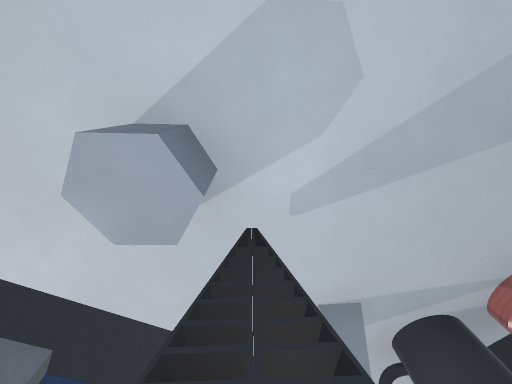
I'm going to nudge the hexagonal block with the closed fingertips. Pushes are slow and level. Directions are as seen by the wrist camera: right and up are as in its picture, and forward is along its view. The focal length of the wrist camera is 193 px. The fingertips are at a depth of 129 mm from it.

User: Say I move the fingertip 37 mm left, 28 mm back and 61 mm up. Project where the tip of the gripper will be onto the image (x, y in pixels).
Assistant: (179, 134)

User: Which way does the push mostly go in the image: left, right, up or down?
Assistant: up

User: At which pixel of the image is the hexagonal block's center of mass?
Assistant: (153, 180)

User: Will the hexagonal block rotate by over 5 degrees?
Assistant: Yes.

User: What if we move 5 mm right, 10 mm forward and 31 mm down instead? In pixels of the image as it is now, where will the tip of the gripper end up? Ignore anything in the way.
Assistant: (259, 277)
